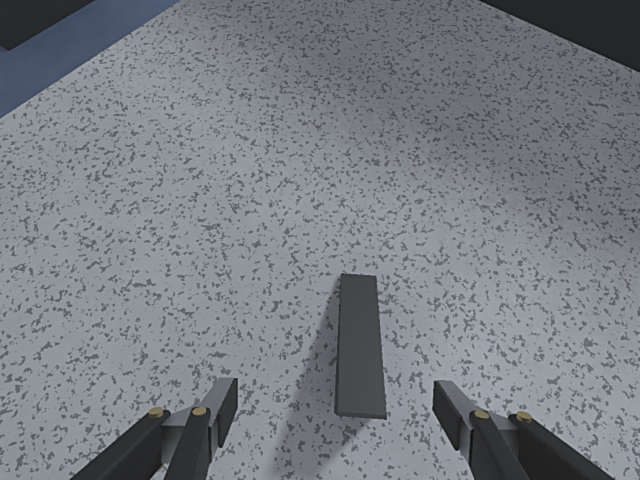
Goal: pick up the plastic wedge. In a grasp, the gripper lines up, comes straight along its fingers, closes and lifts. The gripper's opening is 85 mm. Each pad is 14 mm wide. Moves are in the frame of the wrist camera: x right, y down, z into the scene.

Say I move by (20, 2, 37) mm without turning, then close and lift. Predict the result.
It's held firmly, and lifts cleanly.

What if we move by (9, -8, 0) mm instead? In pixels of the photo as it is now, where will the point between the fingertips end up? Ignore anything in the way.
(357, 374)

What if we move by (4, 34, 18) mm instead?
(342, 447)

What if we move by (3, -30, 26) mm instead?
(340, 312)

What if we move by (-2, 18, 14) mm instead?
(329, 417)

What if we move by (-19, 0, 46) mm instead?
(299, 358)

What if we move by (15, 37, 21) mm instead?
(363, 450)
